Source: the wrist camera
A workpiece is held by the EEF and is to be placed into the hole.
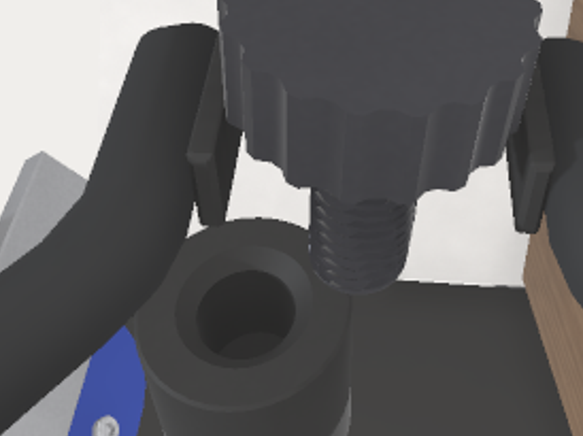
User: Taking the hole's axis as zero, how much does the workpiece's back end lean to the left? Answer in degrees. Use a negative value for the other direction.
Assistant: -3
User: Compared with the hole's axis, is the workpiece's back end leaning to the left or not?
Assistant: no
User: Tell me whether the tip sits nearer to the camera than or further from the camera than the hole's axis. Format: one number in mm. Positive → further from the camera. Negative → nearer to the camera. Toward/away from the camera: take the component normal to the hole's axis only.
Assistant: -4.4
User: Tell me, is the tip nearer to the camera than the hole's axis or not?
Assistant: yes
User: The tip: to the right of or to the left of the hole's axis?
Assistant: right
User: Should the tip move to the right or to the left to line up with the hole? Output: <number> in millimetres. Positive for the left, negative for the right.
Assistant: 12.0
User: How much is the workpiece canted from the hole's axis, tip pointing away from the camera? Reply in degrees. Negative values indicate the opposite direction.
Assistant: 0
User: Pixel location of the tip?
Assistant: (358, 253)
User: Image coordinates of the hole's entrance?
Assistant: (244, 303)
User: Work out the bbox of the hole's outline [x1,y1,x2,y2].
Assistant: [193, 260, 295, 349]
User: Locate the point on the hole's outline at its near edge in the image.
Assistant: (245, 349)
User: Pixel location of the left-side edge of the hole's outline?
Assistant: (193, 309)
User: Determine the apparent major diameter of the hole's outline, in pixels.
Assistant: 103 px
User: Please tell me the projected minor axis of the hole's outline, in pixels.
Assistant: 86 px
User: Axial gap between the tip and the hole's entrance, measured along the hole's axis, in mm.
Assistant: 13.9 mm
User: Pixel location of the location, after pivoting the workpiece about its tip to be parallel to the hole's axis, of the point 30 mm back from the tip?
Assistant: (363, 23)
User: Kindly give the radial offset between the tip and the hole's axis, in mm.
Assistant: 12.8 mm
